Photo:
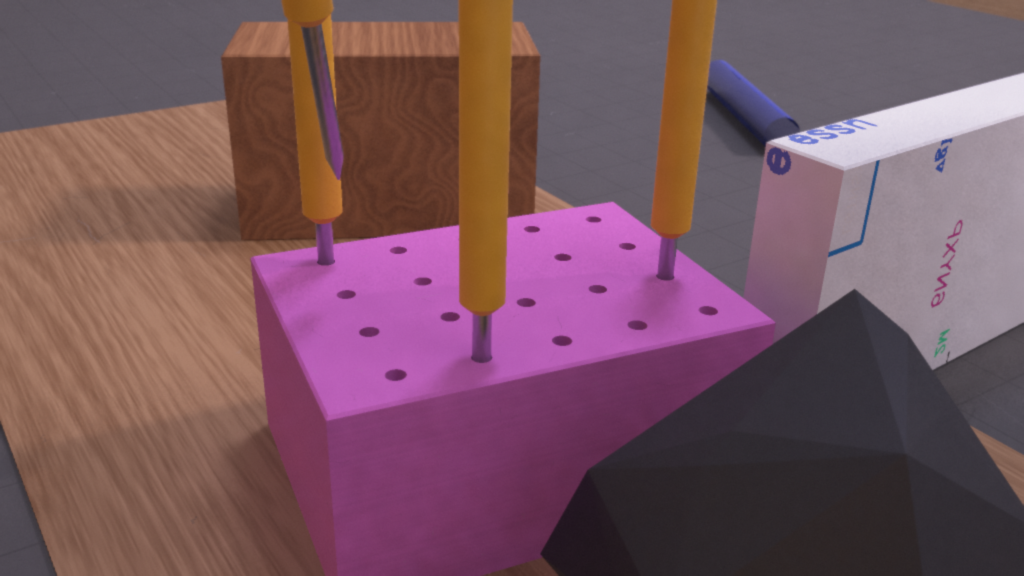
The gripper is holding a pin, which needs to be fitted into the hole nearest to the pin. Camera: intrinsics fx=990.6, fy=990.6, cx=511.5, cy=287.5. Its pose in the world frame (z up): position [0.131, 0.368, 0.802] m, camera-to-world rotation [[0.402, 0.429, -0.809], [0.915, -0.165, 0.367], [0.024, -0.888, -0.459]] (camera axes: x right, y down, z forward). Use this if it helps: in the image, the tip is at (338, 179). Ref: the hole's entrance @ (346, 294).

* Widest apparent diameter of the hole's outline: 19 px
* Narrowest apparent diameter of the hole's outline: 9 px
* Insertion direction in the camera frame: [-0.02, 0.89, 0.46]
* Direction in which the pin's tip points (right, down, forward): [0.03, 0.75, 0.66]
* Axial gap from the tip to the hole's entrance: 26.0 mm
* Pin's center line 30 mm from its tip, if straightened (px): (329, 27)
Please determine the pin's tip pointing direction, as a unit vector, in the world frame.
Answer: [-0.21, 0.15, -0.97]
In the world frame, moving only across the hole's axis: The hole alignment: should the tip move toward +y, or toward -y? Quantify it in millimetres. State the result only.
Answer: +y, 0.1 mm
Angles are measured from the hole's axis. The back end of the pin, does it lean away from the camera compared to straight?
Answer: No
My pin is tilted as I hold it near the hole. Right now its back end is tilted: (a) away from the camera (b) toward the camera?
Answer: b
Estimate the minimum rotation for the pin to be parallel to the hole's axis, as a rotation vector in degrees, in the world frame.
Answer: [-9, -12, 0]
